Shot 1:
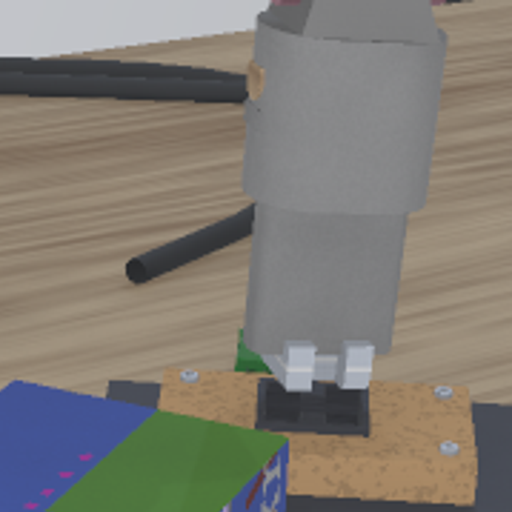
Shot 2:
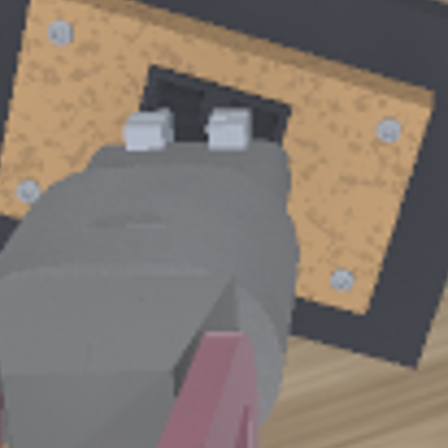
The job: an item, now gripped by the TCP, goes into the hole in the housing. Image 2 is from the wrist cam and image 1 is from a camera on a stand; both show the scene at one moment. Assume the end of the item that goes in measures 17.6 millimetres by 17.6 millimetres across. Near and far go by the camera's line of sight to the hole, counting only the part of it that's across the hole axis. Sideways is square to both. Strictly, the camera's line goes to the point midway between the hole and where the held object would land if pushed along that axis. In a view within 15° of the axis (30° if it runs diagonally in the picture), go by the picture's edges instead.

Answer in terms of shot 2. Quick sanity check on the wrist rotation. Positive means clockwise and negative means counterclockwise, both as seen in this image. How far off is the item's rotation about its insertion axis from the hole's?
-18°
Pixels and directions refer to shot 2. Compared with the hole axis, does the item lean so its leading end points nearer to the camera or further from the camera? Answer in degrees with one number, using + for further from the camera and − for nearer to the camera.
3
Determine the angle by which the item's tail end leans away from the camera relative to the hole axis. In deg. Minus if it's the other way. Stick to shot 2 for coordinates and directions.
-3
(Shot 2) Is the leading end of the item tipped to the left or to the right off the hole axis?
Left
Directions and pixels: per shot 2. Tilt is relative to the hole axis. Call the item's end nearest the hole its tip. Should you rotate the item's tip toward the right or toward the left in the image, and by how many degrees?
Toward the right, 2°
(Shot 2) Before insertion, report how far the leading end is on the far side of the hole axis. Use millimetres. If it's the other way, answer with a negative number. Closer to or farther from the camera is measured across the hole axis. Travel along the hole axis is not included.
-0.5
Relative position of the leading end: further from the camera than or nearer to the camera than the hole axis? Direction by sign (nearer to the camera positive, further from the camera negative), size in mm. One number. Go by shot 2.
0.5
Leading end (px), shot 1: x=313, y=374
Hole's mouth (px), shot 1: x=313, y=402
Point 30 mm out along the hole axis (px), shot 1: x=322, y=261
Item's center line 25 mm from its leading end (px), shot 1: x=327, y=254
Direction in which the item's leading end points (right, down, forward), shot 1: [-0.12, 0.86, 0.50]
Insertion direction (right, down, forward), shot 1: [-0.07, 0.84, 0.54]
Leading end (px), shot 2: x=196, y=162
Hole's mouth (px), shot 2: x=204, y=152
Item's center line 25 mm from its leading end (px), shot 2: x=174, y=220
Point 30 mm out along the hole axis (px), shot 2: x=166, y=226
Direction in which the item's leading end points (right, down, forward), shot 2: [-0.06, -0.40, 0.91]
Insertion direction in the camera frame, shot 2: [0.00, -0.43, 0.90]
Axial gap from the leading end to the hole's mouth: 5.9 mm
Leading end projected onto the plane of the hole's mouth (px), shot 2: x=203, y=148
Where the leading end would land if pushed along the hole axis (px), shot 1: x=311, y=401
